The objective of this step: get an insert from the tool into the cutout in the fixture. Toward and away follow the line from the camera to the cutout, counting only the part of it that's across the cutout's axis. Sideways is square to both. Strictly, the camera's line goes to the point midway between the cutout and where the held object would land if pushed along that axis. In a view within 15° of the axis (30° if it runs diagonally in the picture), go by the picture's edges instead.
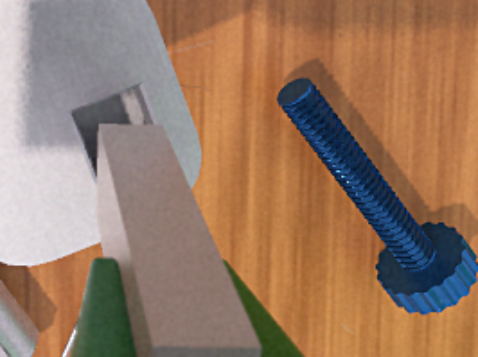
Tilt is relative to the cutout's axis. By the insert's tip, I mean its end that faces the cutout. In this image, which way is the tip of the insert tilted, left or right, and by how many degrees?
Right, 3 degrees

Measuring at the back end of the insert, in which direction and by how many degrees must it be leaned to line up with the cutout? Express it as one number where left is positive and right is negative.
-3°

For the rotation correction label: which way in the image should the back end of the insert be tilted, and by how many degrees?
Right, 3°

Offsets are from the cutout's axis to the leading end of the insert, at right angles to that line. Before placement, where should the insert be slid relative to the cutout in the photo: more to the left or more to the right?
It should be slid more to the right.

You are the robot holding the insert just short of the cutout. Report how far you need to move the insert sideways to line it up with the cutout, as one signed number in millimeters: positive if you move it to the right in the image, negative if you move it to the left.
+1 mm

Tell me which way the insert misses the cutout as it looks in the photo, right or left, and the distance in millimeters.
Left, 1 millimeter

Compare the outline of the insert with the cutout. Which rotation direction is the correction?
Counterclockwise

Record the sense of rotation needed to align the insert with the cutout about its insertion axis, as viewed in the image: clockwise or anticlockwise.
anticlockwise

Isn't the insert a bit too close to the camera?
No

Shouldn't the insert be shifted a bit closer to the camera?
Yes

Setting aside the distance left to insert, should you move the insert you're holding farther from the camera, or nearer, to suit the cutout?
Nearer
